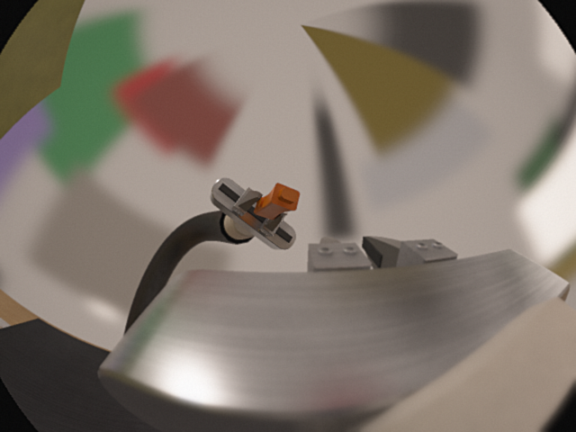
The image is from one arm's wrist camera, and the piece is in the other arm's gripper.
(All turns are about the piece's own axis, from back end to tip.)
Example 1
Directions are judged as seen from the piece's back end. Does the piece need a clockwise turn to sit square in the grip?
No
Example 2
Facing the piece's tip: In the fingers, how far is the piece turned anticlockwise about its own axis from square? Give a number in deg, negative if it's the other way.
19
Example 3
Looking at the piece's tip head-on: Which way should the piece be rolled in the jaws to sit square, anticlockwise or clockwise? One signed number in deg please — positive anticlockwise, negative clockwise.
-19
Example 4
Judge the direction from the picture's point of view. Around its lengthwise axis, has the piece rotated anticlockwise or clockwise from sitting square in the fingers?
Anticlockwise
